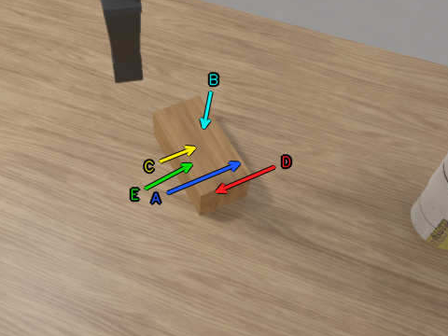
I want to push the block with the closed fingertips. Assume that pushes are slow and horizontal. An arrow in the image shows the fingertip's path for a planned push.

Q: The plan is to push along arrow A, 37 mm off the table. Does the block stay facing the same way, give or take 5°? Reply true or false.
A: false
